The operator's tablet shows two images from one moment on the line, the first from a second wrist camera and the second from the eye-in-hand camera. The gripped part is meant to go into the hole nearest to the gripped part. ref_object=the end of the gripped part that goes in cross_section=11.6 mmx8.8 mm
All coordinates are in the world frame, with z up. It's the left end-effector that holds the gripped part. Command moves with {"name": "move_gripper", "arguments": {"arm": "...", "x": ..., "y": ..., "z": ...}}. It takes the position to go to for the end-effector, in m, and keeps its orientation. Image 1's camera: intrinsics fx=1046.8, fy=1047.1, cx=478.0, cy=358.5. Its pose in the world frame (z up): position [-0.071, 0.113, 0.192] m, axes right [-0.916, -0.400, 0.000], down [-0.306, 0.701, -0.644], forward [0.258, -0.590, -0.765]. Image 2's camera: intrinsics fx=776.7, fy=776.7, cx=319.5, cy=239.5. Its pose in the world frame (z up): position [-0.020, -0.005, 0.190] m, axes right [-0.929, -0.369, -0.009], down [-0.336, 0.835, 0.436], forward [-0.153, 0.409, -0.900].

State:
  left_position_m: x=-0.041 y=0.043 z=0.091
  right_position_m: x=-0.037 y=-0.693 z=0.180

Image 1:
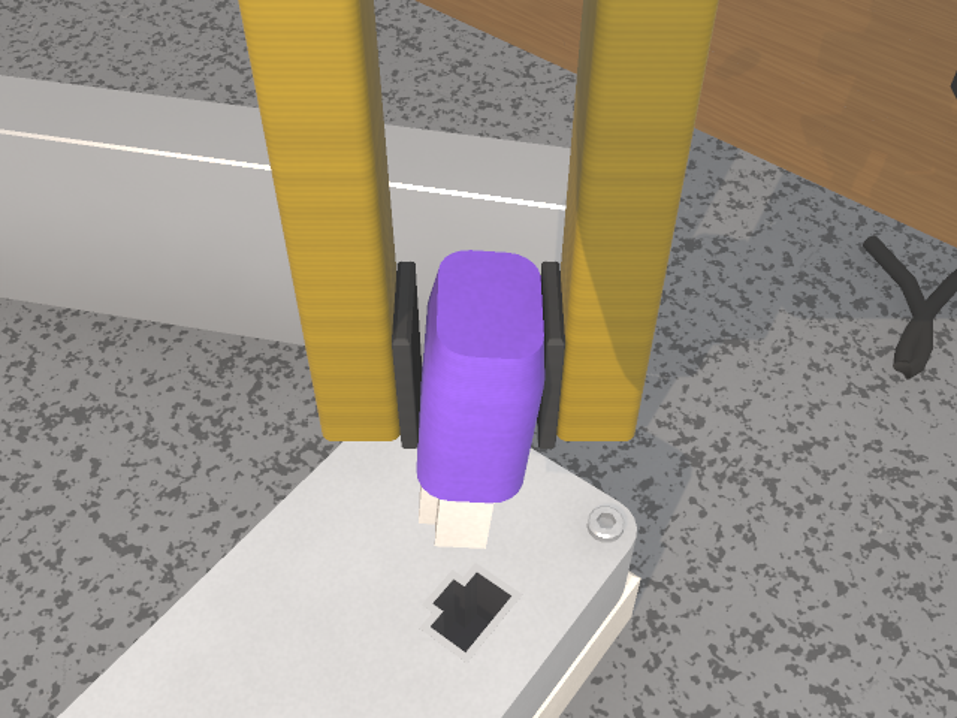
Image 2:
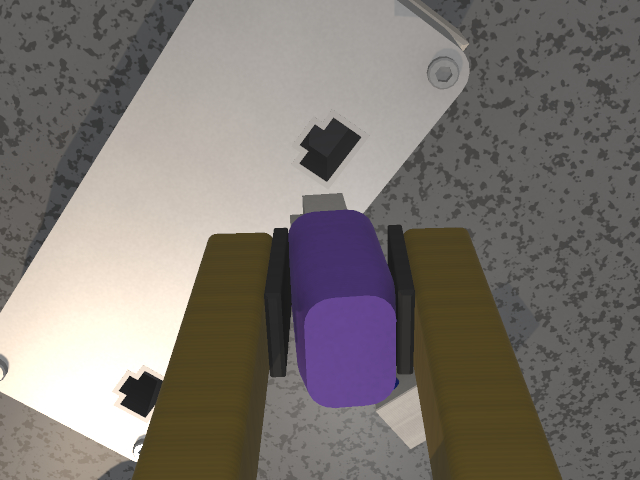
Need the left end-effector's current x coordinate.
-0.041
